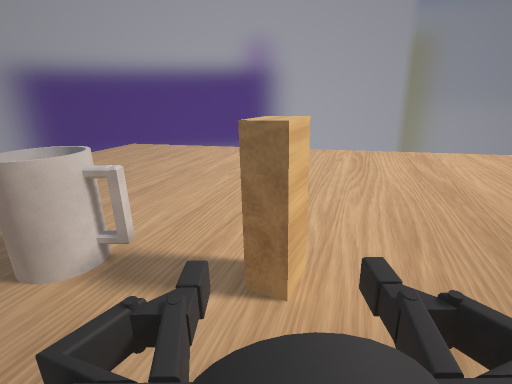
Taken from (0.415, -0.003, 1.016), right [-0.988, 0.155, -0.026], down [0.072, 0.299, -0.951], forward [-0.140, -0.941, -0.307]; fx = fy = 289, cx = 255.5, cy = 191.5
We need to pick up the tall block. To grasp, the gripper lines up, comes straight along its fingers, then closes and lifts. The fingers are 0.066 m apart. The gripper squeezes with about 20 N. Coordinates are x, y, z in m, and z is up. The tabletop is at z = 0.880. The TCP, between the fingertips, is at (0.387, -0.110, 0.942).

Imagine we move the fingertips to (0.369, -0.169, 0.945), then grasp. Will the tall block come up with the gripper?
No.

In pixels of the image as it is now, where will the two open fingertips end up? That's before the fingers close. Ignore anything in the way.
(237, 215) and (341, 213)

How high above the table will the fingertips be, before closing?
0.065 m

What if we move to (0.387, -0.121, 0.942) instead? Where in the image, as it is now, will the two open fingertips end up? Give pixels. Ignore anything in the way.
(208, 263) and (348, 260)

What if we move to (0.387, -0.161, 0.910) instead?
(212, 272) and (316, 270)

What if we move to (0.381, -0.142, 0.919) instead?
(222, 278) and (338, 275)

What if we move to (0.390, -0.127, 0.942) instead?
(203, 257) and (336, 254)
